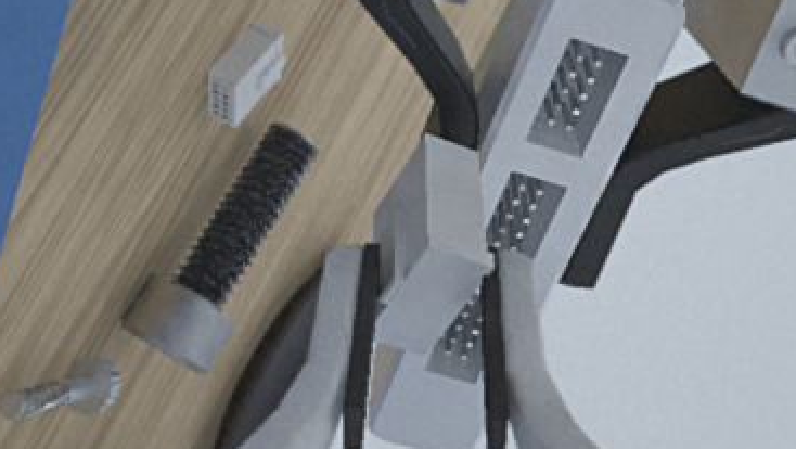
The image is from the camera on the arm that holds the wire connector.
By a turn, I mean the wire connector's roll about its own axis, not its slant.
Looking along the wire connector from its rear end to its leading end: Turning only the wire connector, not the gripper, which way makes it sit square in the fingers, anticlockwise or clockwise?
Anticlockwise
